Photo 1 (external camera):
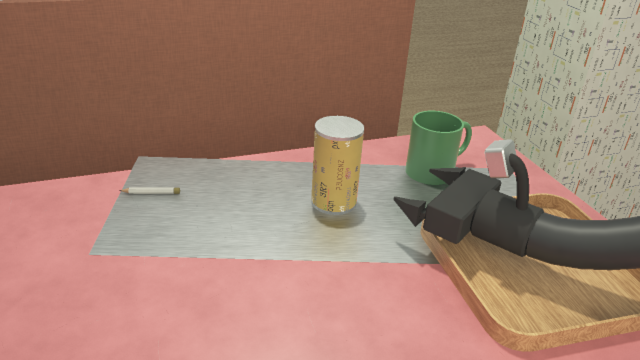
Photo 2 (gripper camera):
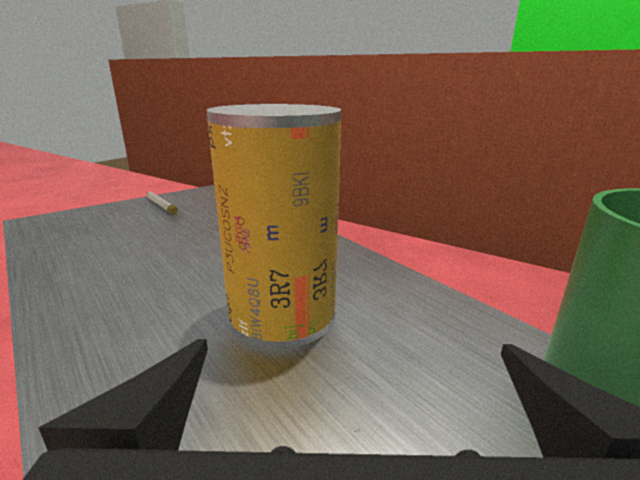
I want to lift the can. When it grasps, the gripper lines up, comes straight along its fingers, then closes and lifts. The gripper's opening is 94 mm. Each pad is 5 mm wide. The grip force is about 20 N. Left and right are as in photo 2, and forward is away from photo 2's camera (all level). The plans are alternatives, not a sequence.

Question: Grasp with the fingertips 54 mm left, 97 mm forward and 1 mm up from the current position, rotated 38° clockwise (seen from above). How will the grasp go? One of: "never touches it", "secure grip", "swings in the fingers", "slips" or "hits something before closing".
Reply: slips

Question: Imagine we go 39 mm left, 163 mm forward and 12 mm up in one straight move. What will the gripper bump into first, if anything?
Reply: The can

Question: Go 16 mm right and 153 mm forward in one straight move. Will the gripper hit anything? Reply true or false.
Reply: true
